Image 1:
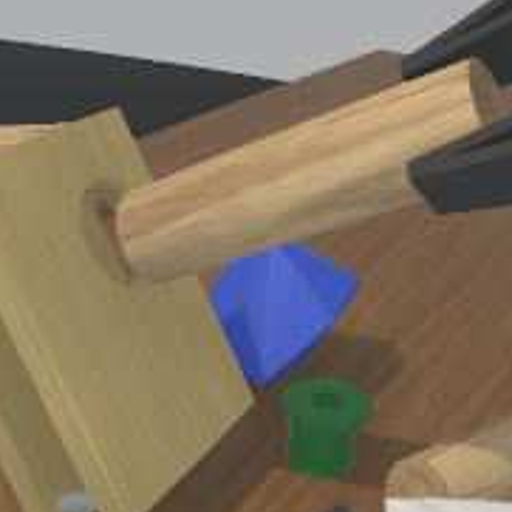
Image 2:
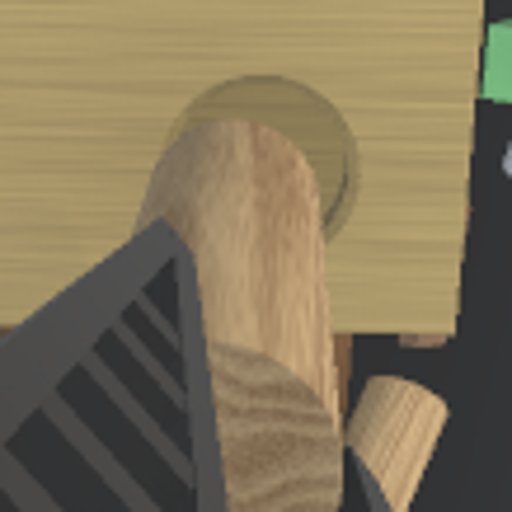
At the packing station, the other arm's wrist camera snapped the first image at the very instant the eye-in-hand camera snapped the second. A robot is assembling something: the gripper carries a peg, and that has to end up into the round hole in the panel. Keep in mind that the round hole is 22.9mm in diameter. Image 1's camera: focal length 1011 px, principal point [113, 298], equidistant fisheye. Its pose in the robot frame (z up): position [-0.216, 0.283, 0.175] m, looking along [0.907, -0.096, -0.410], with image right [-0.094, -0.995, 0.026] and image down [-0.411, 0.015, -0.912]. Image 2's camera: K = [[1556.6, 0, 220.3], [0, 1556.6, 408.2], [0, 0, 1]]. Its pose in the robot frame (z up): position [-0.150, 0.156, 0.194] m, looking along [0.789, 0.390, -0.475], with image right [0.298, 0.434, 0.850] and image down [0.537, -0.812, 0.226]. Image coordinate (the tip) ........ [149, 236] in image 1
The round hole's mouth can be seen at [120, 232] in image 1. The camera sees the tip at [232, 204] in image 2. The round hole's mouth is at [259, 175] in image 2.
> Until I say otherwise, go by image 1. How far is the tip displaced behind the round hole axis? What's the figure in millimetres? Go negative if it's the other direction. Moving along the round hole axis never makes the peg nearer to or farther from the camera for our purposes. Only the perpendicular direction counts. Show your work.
Image 1: tip at [149, 236], round hole at [120, 232]
Image 2: tip at [232, 204], round hole at [259, 175]
Let g be the gap along the axis, d the offset away from image 1's camera, and s the offset downward in image 1
s ≈ 3.2 mm
In image 1 it looks 5.4 mm out along the axis: 0.81 g + 0.59 d - 0.01 s = 5.4
In image 2 it looks 3.3 mm out along the axis: 0.26 g + 0.95 d - 0.17 s = 3.3
Solving: g = 4.7 mm, d = 2.8 mm
Answer: 2.8

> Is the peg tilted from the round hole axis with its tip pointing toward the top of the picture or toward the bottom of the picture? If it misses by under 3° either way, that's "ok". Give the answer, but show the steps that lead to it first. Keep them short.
Tip at [149, 236]
50 mm back along its center line: [344, 166]
If it were straight, that would be at [343, 156]
The difference has a component of 9.4 px toward the bottom of the picture
At about 5.13 px/mm, that's 9.4 / 5.13 = 1.8 mm
Its rear end leans asin(1.8 / 50) = 2° that way, so its tip points toward the top of the picture
Answer: ok

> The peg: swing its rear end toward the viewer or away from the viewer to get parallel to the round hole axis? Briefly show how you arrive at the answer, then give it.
If it were straight, the peg would be seen about 55° from end-on
It's seen about 54° from end-on
Its rear end leans 55 - 54 = 1° toward the viewer, so its tip points away from the viewer
Answer: away
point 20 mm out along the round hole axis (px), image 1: [191, 202]
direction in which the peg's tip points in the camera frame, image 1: [-0.74, 0.24, 0.63]
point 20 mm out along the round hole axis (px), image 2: [263, 220]
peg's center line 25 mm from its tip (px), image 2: [226, 261]
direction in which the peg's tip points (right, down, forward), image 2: [0.03, -0.37, 0.93]
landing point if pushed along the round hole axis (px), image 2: [232, 194]
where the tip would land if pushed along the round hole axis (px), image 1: [133, 243]

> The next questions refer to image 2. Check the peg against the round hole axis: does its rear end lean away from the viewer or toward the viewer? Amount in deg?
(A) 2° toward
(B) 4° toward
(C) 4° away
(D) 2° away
A

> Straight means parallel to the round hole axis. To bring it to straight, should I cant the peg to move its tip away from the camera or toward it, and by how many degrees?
Tip toward the camera, 2°

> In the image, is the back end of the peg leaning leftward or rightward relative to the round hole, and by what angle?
Leftward, 2°

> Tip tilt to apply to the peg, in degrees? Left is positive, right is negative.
+2°

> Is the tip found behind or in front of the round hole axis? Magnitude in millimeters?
2.3 mm behind

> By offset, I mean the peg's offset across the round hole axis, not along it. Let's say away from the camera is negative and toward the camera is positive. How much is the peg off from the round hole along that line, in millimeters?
-2.3 mm
